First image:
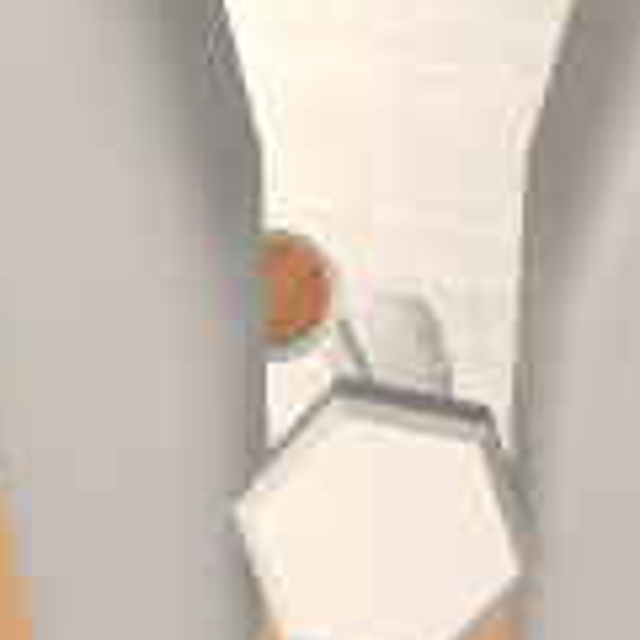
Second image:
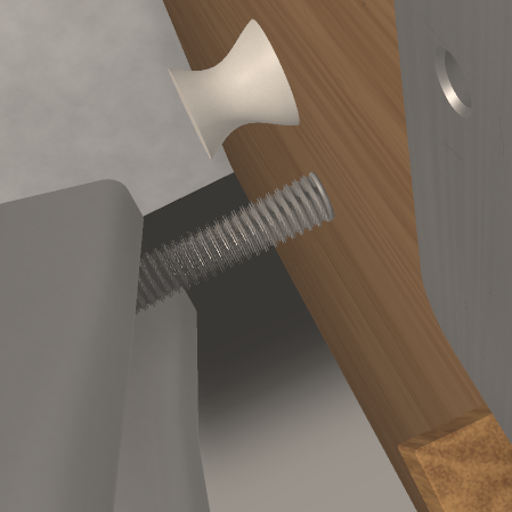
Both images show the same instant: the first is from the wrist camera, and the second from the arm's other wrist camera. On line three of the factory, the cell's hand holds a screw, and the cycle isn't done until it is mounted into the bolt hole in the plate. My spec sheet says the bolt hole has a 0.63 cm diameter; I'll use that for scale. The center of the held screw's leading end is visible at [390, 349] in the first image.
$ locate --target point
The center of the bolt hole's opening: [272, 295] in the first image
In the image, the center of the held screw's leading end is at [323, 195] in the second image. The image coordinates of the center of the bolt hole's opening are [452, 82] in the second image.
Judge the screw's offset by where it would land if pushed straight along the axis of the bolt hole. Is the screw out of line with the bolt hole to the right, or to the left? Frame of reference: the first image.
right
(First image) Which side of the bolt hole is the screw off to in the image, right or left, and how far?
Right, 7 mm
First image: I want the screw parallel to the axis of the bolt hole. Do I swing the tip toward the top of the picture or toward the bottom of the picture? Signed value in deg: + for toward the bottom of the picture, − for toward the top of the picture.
0
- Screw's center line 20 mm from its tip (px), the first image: [388, 439]
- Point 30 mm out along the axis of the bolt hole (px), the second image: [190, 210]
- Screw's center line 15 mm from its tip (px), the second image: [200, 254]
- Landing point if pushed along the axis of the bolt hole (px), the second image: [458, 130]
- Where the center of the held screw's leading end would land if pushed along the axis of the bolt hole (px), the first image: [391, 296]
